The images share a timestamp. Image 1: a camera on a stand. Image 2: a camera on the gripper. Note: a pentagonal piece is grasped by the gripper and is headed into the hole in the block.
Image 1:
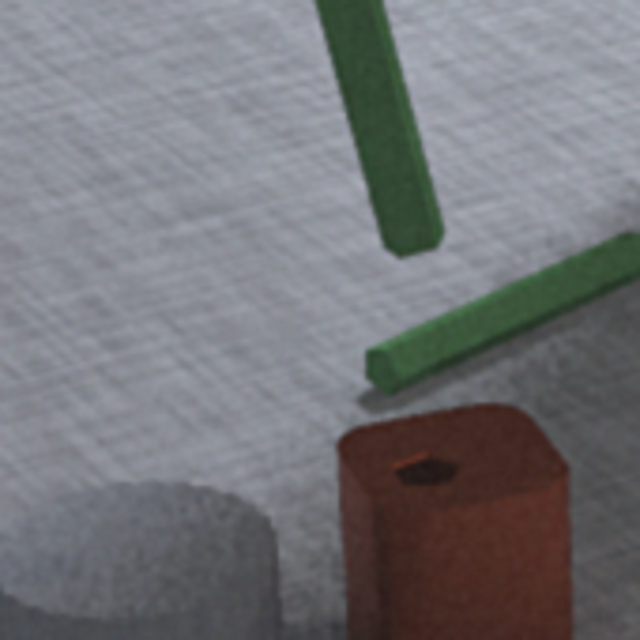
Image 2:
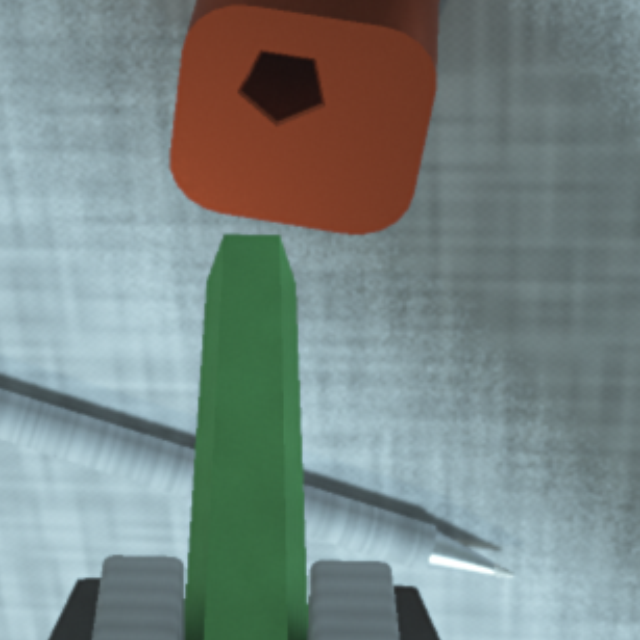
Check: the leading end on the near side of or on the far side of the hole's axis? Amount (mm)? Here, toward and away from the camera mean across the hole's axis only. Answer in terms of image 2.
Far side, 0.2 mm

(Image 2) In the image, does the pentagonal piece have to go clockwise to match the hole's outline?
Yes.

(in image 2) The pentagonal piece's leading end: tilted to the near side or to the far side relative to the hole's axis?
Far side

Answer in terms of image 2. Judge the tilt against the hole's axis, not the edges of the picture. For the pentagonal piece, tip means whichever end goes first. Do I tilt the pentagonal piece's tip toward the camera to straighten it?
Yes.

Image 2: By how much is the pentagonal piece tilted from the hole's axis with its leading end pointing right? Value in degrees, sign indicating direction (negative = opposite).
-4

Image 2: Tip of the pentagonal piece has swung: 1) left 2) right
1

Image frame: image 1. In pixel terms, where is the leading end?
(415, 244)

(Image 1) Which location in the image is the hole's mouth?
(426, 470)

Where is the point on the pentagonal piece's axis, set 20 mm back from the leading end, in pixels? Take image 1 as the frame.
(387, 140)

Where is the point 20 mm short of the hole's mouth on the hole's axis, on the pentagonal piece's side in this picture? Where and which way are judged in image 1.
(421, 370)

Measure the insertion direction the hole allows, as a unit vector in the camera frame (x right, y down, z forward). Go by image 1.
[-0.03, 0.89, 0.46]

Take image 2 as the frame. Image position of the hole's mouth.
(283, 87)

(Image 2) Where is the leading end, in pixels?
(251, 268)

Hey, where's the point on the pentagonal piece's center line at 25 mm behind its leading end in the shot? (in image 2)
(249, 369)

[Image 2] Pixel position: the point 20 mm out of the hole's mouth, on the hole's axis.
(269, 161)

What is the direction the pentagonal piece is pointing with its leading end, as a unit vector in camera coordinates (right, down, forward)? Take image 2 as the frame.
[0.04, -0.38, 0.92]

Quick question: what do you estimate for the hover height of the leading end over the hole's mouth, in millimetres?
44.6 mm

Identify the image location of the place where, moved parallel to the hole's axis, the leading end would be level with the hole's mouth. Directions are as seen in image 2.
(283, 88)

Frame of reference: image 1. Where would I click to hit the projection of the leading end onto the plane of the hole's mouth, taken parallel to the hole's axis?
(427, 470)
